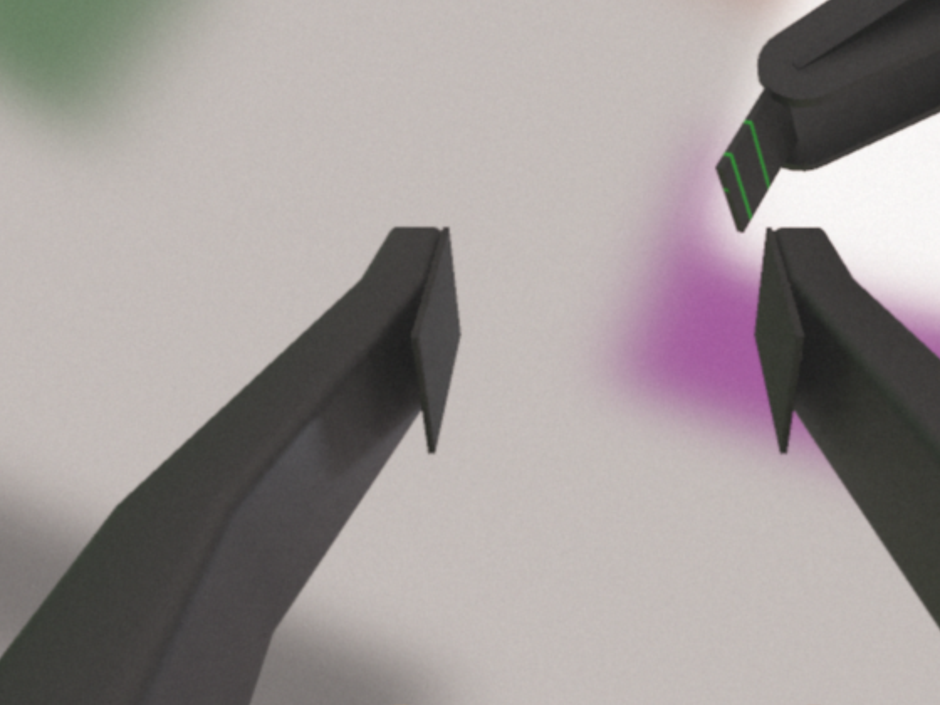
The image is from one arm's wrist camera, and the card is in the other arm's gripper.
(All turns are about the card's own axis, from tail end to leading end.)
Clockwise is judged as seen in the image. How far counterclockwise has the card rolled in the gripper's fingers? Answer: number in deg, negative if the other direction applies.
12
